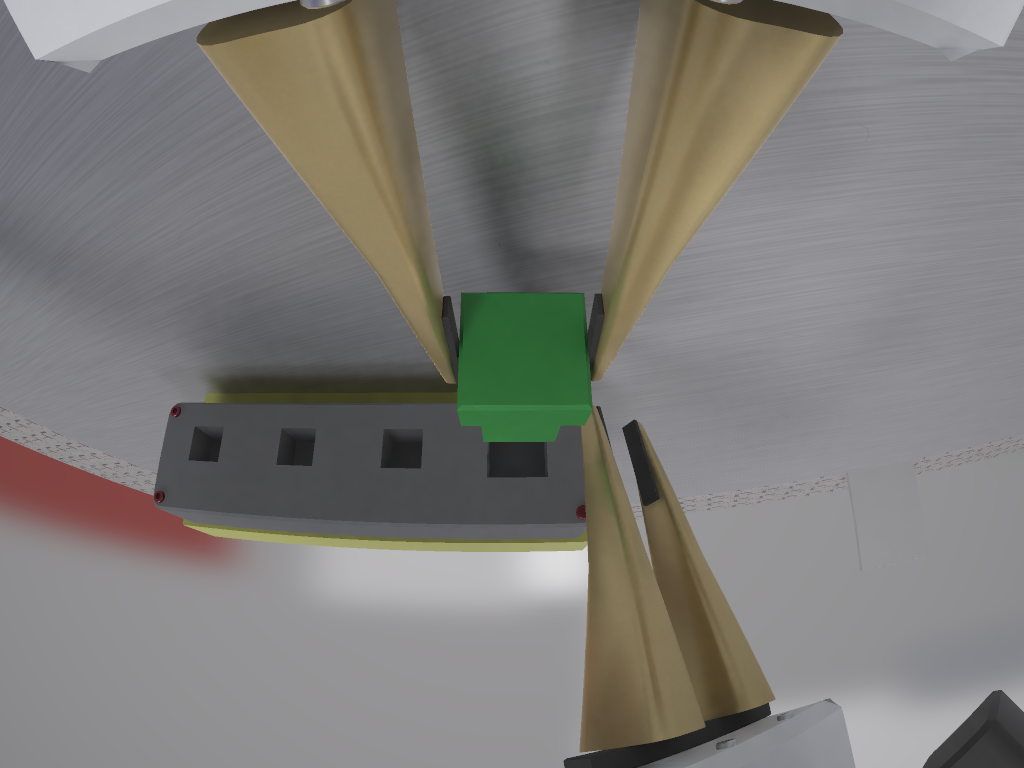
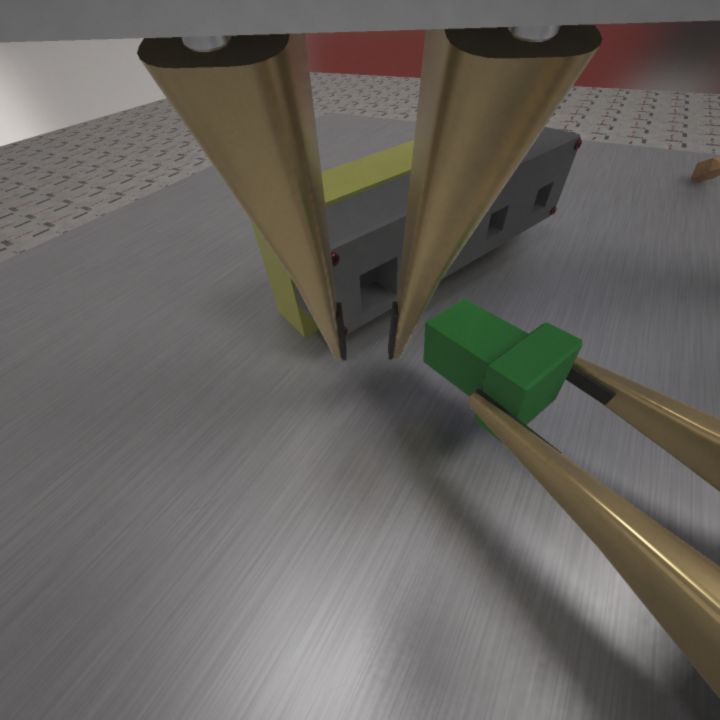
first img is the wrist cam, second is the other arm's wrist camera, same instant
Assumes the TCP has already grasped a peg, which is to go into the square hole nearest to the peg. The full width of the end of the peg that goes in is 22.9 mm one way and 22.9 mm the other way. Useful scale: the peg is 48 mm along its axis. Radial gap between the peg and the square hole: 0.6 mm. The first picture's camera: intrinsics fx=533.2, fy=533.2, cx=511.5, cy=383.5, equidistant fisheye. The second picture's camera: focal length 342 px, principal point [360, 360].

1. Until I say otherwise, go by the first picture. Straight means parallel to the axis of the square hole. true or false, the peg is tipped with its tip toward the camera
false
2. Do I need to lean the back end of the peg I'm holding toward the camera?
No.
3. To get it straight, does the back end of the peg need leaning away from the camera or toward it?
Away from the camera
